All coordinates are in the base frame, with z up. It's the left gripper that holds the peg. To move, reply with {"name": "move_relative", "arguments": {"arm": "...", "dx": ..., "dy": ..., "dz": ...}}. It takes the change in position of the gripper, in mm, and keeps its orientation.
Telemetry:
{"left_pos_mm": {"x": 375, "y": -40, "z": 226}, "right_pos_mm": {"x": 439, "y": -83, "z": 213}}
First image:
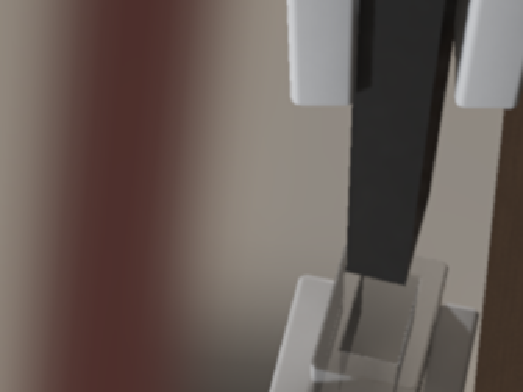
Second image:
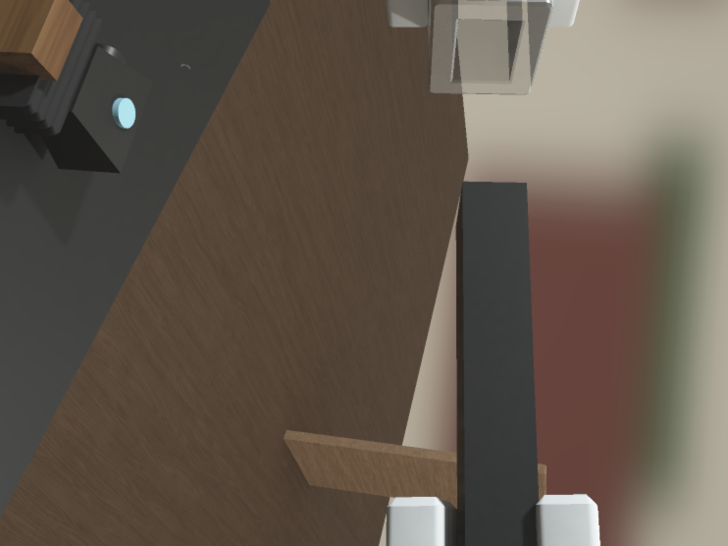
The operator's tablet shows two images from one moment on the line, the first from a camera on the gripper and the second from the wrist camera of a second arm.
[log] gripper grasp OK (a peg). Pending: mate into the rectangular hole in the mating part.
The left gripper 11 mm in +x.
{"name": "move_relative", "arguments": {"arm": "left", "dx": 11, "dy": 0, "dz": 0}}
